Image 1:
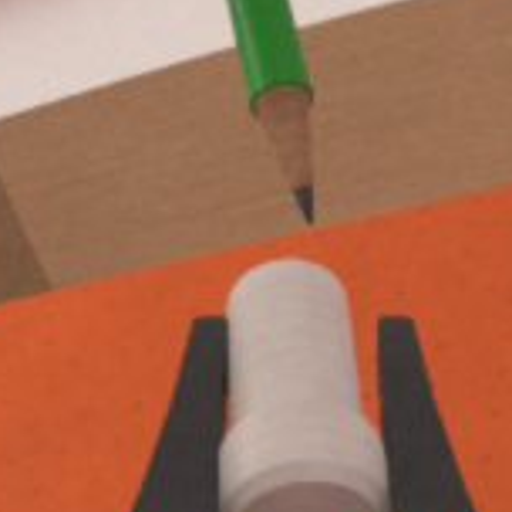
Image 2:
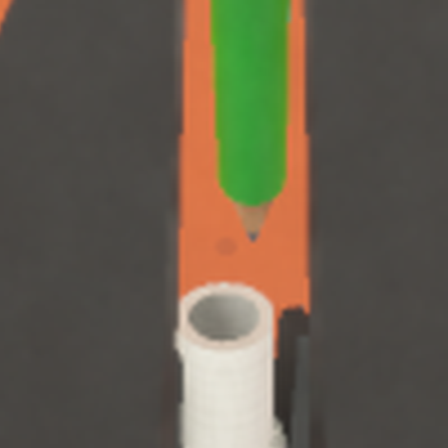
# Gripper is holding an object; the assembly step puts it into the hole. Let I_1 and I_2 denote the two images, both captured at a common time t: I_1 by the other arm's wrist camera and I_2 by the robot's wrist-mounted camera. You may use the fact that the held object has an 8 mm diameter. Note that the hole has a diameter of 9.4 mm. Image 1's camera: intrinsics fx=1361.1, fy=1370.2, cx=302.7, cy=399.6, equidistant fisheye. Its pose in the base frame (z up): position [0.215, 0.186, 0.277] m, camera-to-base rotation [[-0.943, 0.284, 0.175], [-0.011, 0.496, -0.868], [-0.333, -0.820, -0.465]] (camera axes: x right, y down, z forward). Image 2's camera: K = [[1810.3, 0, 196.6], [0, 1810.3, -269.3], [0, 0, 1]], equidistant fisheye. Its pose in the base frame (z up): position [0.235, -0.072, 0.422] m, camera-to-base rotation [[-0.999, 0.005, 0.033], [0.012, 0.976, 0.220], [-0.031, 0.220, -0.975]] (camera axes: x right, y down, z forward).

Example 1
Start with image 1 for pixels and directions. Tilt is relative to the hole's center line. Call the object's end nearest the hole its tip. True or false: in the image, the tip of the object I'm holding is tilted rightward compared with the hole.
True
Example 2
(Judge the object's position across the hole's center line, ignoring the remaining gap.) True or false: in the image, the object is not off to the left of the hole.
True
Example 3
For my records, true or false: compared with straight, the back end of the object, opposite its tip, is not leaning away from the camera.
True
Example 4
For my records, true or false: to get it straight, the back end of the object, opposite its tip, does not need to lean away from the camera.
False
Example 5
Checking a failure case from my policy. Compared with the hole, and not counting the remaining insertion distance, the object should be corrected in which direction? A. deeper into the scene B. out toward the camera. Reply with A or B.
A
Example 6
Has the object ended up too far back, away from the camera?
No
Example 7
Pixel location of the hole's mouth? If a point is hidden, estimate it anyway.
(287, 308)
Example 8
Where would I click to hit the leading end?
(310, 222)
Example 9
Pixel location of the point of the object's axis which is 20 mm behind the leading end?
(279, 90)
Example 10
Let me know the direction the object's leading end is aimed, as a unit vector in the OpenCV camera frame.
[0.19, 0.88, -0.43]
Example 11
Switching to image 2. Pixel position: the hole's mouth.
(224, 316)
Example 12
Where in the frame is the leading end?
(252, 239)
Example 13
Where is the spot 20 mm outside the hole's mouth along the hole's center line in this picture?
(222, 201)
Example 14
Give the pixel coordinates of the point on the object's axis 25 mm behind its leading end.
(251, 147)
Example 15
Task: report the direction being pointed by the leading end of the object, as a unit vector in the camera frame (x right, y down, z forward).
[0.03, 0.66, 0.75]
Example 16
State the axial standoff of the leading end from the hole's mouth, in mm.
14
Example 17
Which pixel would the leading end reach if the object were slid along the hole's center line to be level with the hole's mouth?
(253, 318)
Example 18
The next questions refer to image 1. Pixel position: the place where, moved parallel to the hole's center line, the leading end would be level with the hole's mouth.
(319, 295)
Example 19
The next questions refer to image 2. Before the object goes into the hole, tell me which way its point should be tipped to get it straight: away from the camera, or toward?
Toward
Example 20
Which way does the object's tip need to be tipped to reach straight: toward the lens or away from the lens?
Toward the lens, by 23°.
